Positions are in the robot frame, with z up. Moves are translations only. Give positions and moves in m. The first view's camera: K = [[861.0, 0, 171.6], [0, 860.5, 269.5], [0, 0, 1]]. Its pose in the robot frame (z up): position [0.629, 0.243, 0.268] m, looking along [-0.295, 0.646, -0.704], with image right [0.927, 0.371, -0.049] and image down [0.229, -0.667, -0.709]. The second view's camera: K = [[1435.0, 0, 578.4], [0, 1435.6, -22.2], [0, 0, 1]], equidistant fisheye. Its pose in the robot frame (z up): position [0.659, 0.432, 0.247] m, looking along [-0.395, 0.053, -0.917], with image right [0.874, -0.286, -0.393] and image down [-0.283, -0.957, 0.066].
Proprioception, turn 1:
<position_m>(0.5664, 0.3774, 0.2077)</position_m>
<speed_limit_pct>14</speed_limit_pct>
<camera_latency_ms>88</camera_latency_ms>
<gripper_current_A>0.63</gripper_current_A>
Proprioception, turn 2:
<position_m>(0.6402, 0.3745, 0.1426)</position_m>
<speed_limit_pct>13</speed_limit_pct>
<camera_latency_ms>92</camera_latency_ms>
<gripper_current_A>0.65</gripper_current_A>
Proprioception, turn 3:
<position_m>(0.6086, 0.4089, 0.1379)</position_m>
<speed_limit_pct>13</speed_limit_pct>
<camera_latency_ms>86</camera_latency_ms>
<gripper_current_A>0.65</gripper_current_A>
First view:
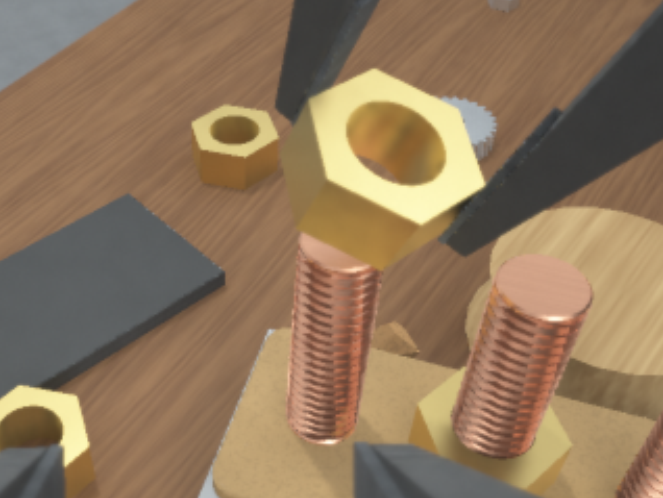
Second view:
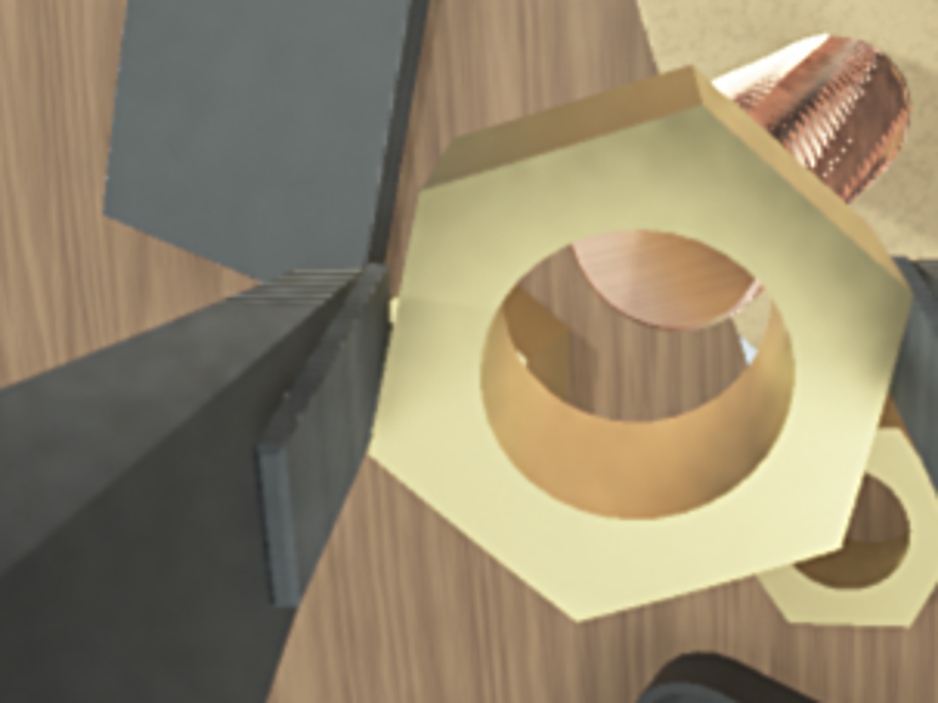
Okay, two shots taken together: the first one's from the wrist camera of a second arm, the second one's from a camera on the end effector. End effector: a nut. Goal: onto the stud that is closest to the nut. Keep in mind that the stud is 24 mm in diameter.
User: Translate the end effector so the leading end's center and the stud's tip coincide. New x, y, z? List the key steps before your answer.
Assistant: Now at (0.6086, 0.4089, 0.1379)
Move by (-0.0033, 0.0031, -0.0193)
x: 0.6086 - 0.0033 = 0.6053
y: 0.4089 + 0.0031 = 0.4120
z: 0.1379 - 0.0193 = 0.1186
Answer: (0.6053, 0.4120, 0.1186)

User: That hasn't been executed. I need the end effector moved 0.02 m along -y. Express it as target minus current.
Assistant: (0.0000, -0.0200, 0.0000)
